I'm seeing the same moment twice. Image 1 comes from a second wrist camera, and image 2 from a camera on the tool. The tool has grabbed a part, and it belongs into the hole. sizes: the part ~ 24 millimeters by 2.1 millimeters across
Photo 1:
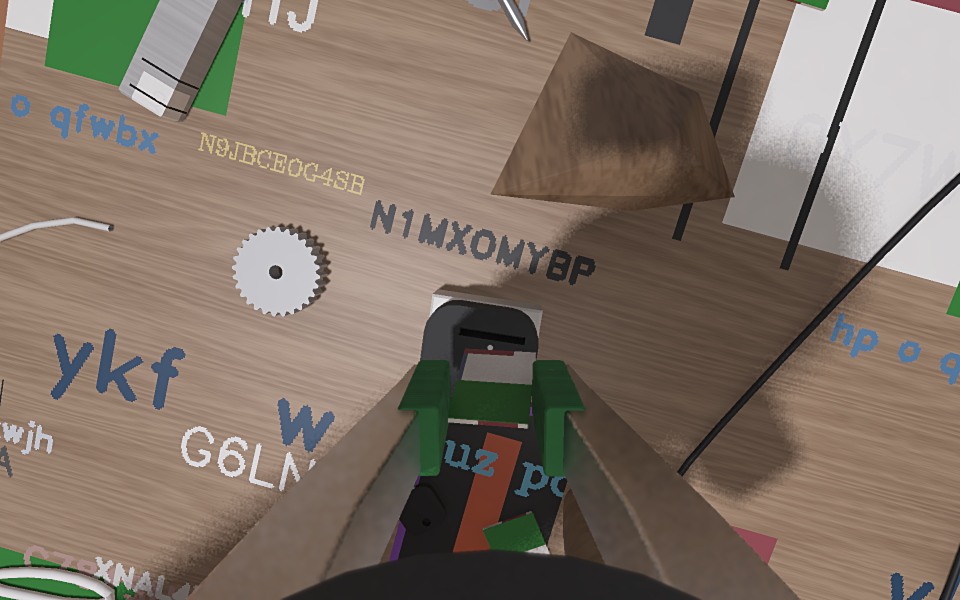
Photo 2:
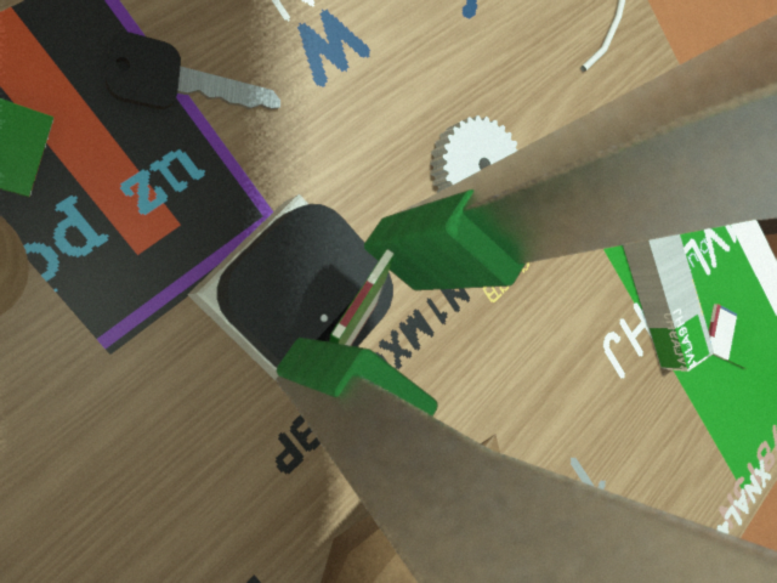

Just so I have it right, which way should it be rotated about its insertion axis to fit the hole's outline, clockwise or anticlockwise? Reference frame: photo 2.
Clockwise

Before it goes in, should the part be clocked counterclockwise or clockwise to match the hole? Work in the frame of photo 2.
clockwise

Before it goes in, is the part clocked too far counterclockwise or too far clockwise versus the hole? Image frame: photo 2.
counterclockwise

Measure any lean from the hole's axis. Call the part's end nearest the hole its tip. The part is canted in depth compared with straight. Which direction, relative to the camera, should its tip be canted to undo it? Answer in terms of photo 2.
Toward the camera

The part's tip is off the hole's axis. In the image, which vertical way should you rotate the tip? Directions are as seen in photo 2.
Up

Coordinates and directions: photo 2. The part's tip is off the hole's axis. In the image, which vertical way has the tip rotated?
Down

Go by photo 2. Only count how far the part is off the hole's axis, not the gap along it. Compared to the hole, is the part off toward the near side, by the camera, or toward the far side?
Toward the near side, 3 mm.

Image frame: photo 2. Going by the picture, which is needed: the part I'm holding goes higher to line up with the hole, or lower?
higher
